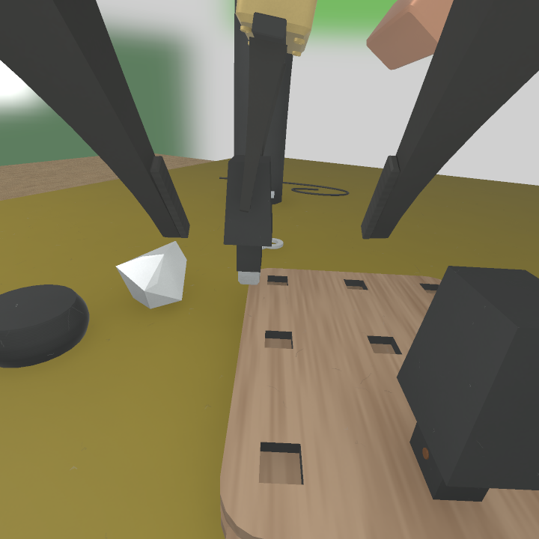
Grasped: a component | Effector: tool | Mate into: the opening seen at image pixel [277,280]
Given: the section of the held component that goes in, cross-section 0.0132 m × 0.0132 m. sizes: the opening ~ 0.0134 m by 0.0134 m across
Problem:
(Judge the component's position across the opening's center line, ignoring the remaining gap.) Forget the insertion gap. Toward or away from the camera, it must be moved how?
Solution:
Away from the camera
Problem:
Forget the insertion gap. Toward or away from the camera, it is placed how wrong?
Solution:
Too much toward the camera
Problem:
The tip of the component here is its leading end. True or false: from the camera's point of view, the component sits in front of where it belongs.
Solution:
True
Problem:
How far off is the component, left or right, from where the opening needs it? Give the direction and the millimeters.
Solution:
18.3 mm left
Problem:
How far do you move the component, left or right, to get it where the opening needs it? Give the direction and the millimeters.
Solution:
18.3 mm right
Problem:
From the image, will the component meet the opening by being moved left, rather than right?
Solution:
No
